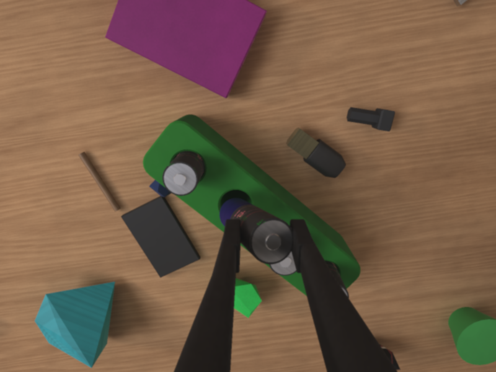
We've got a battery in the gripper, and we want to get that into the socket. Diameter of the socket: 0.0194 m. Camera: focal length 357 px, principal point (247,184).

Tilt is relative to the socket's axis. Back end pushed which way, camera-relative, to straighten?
Away from the camera.
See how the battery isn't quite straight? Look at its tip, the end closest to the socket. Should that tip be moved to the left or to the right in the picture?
Right
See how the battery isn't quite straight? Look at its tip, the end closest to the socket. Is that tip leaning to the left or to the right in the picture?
Left
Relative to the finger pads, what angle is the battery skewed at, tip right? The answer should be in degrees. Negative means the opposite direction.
-15
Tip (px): (235,214)
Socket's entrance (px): (236,205)
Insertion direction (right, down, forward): [0.00, -0.28, 0.96]
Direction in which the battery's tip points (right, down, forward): [-0.25, -0.08, 0.96]
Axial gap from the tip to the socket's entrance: 13.1 mm
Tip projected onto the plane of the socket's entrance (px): (236,206)
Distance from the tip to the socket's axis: 0.3 mm
